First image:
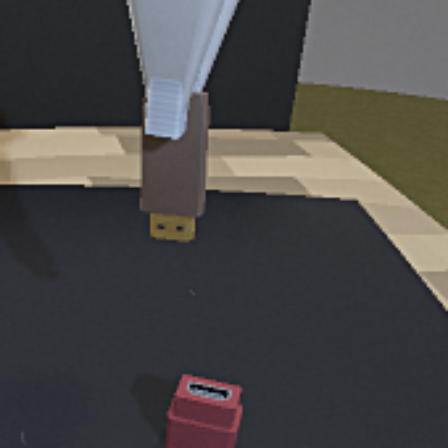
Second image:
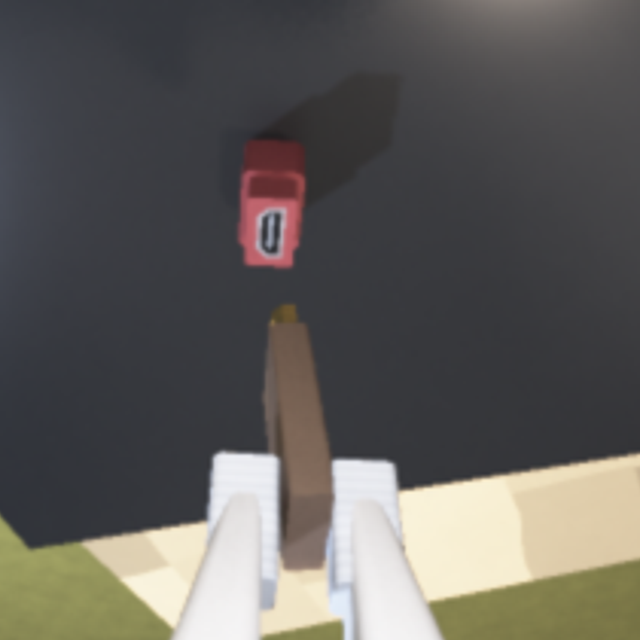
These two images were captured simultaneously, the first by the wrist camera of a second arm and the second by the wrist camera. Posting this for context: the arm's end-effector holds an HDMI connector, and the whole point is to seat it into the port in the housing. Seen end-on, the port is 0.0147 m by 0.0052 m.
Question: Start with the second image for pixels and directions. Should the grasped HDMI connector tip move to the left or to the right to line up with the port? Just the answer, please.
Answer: Left
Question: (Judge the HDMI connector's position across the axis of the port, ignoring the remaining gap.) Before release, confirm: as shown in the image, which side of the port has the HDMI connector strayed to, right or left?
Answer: Right
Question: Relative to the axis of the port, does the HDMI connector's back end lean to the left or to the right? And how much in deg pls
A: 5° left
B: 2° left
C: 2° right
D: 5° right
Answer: D
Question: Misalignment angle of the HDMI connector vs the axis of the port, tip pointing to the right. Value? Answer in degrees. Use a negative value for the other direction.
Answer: -5
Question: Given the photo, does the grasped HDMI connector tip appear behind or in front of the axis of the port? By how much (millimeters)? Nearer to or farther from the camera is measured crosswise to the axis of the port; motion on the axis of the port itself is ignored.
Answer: In front, 20 mm
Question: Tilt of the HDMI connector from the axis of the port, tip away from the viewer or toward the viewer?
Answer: Away
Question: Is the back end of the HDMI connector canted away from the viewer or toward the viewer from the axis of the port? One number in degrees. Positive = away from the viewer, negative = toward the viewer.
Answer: -5
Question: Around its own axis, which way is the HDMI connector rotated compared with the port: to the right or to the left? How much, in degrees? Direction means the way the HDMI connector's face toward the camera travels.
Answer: 0°
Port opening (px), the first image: (208, 391)
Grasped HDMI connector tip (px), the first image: (171, 237)
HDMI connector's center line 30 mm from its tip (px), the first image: (174, 147)
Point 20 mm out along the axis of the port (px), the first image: (215, 348)
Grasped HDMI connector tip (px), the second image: (280, 331)
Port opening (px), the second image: (270, 233)
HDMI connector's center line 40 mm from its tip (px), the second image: (302, 493)
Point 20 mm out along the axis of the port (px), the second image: (268, 281)
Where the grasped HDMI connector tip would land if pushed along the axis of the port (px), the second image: (283, 172)
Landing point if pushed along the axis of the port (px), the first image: (158, 376)
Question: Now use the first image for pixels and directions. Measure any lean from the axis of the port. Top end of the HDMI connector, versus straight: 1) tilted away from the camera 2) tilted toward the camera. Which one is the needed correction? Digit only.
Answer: 2
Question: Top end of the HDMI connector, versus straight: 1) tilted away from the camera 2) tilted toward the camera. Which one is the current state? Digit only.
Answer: 1
